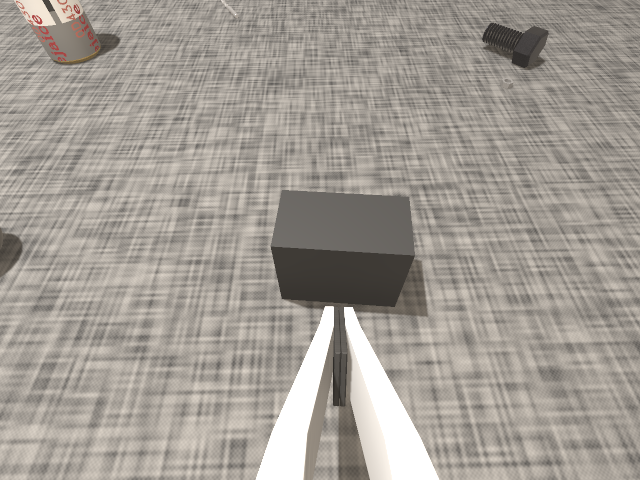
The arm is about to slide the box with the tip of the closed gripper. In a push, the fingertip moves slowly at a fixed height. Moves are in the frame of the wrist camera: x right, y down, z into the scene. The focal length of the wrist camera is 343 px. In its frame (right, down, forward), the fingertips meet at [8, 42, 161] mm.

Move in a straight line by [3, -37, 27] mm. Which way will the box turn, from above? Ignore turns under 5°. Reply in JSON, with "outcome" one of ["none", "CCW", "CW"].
{"outcome": "none"}

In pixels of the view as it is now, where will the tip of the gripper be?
[341, 249]

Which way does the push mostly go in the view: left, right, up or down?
up

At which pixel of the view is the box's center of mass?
[341, 251]
